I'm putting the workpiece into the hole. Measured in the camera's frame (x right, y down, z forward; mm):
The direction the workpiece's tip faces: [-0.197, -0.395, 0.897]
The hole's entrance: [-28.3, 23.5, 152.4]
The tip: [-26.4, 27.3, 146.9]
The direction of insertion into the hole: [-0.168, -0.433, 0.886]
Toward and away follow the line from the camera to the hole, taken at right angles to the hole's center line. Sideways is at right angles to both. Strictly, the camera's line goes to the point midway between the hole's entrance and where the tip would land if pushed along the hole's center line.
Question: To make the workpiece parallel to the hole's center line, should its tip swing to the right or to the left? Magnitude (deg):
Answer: right, 2 degrees

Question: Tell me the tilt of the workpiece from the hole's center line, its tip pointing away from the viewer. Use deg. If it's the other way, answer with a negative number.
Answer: 2

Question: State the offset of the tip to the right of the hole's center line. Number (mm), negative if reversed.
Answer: 1

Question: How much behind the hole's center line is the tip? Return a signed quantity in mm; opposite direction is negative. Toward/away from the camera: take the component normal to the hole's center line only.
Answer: 1
